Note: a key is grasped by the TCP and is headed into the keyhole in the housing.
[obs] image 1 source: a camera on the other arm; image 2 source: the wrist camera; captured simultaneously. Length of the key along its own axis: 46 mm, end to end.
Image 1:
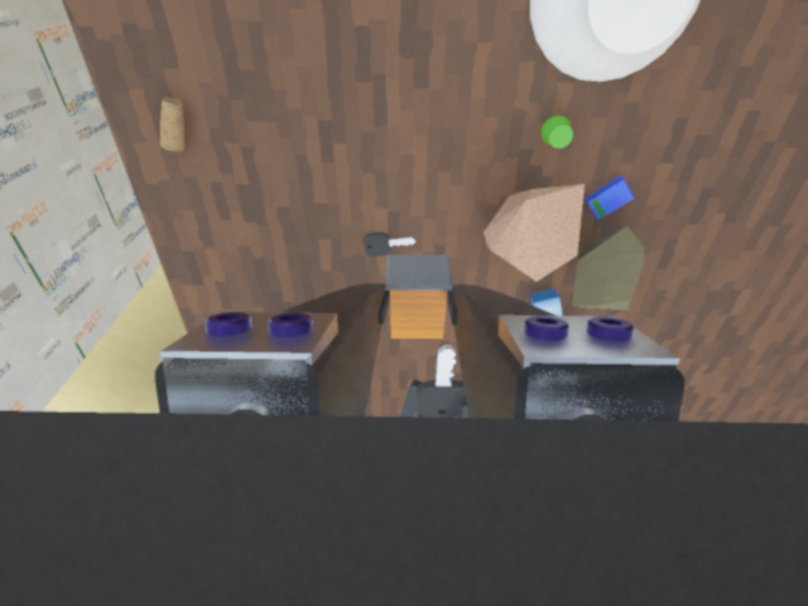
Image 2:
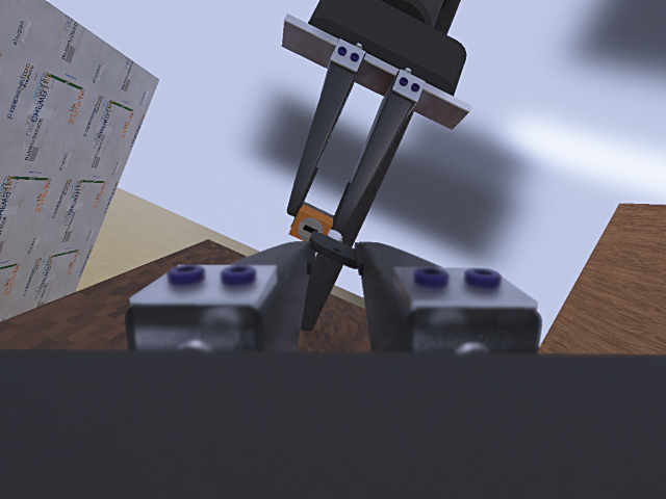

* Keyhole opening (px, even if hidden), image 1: (416, 324)
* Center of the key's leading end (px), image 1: (448, 347)
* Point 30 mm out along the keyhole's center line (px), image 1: (415, 373)
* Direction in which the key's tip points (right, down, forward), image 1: [0.01, -0.73, -0.68]
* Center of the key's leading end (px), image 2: (335, 233)
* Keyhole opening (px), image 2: (310, 229)
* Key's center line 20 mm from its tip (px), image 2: (335, 241)
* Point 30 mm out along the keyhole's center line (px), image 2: (305, 242)
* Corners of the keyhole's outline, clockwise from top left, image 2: (304, 224), (318, 230), (315, 235), (302, 229)
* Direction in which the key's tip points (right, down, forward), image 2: [-0.01, -0.23, 0.97]
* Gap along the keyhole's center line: 7.1 mm
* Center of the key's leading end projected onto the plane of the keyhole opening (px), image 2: (335, 230)
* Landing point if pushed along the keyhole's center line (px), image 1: (449, 334)
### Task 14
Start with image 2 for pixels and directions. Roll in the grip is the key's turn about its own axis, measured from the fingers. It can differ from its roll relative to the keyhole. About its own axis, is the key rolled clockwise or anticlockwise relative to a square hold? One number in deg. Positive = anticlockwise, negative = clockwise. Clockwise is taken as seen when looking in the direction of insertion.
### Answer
-25
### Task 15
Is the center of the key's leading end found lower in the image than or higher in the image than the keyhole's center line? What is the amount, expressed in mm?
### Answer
0.4 mm lower
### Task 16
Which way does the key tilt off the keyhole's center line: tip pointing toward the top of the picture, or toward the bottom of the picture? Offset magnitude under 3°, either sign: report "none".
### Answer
none
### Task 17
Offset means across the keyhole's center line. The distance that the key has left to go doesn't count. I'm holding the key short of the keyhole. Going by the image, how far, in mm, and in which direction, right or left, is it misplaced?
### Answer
13.0 mm, right
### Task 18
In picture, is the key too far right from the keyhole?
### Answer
Yes
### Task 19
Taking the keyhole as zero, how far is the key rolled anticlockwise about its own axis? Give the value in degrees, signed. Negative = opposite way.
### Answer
0
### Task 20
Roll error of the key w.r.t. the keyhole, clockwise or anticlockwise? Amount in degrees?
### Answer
0°
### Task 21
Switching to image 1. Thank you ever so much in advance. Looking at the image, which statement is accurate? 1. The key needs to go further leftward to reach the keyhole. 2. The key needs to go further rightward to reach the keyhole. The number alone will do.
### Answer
1
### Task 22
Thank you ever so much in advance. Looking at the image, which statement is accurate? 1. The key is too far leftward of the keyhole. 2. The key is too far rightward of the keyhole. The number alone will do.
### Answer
2
